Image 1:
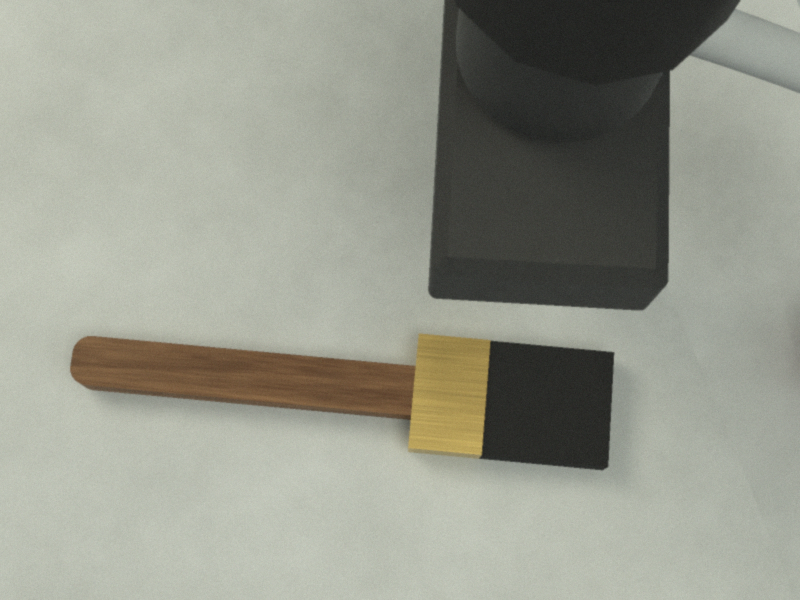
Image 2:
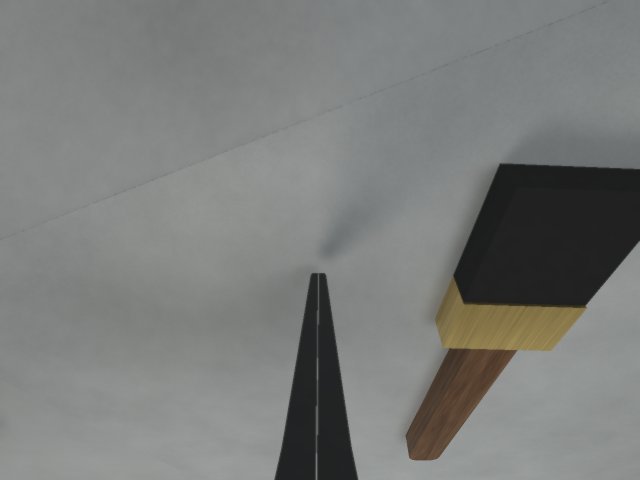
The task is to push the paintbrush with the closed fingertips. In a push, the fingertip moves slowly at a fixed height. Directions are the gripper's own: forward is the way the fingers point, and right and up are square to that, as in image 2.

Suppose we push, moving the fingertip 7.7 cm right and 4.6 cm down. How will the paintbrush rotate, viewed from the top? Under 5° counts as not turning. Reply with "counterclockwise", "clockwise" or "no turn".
no turn

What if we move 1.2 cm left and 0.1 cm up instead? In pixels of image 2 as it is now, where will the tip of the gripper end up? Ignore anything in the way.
(281, 272)

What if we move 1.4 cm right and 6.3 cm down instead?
(349, 372)
